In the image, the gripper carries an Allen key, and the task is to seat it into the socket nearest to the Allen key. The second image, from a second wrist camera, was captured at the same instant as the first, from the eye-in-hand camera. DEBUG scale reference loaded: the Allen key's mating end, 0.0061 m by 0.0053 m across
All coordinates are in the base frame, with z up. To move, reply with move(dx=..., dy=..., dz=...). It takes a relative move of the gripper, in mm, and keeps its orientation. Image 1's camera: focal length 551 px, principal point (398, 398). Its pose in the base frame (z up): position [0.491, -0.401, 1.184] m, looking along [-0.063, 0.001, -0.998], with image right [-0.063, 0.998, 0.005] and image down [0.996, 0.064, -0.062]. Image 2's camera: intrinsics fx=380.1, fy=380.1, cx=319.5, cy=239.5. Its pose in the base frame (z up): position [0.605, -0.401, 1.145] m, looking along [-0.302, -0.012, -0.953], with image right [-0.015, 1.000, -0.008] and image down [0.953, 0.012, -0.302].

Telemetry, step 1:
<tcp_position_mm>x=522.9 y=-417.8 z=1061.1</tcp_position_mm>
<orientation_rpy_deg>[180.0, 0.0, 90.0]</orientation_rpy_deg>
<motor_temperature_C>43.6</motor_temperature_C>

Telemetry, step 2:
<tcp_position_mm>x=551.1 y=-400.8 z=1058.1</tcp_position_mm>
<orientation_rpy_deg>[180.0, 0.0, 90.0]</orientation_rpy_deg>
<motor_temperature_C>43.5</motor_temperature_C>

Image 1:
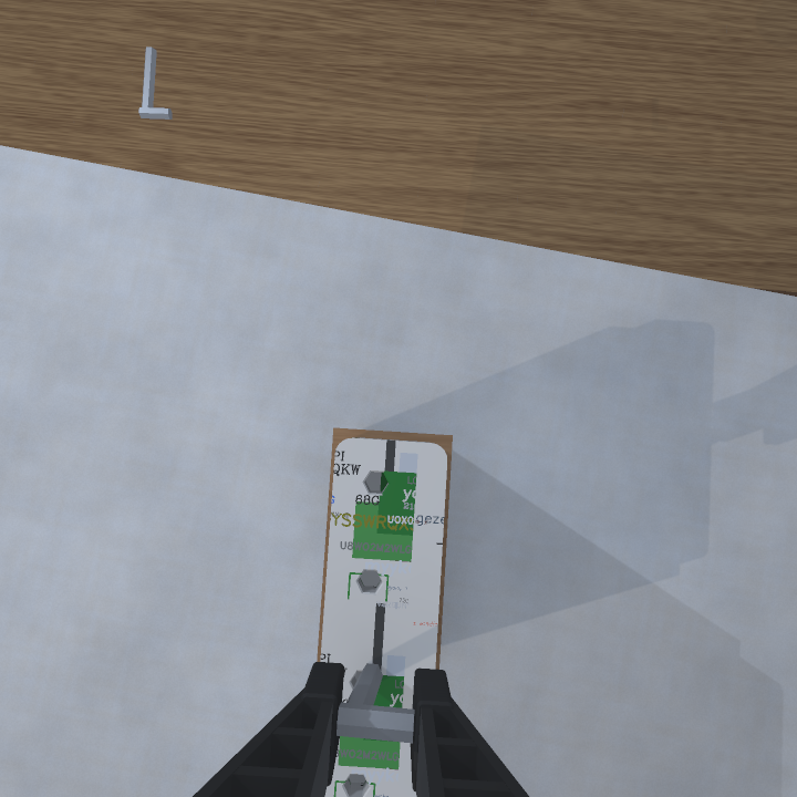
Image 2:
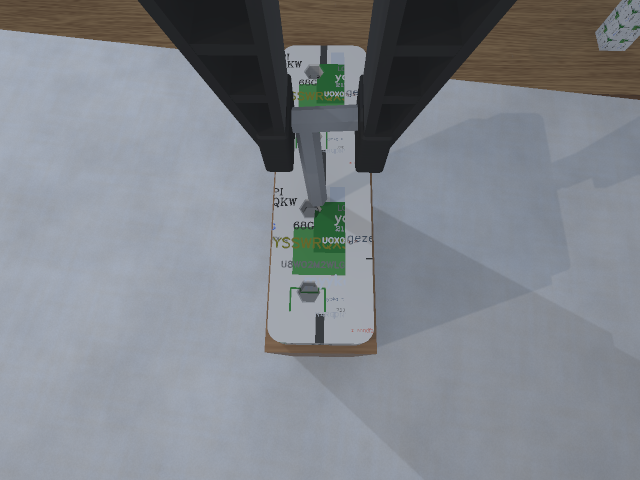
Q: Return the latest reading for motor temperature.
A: 43.5 C
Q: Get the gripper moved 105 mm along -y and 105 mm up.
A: move(dx=0.0, dy=-105.0, dz=105.0)
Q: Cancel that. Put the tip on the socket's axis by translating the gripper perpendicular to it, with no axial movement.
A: move(dx=2.8, dy=-2.2, dz=0.0)
